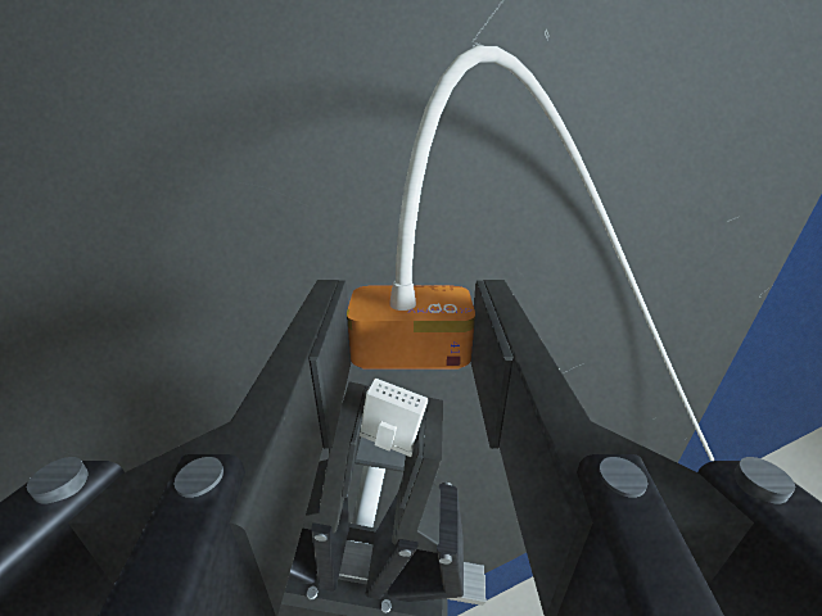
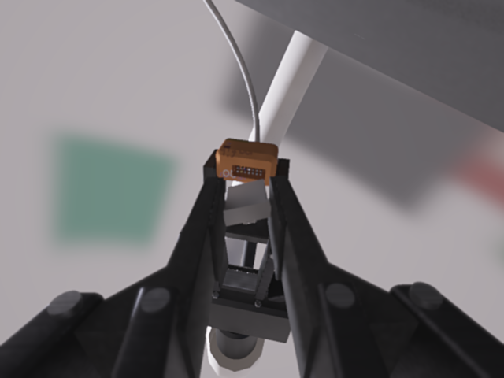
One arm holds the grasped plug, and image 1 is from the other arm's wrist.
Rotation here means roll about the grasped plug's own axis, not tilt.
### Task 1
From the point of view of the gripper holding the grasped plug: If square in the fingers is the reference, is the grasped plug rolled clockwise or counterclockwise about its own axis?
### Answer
counterclockwise

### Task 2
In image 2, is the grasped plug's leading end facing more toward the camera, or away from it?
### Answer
away
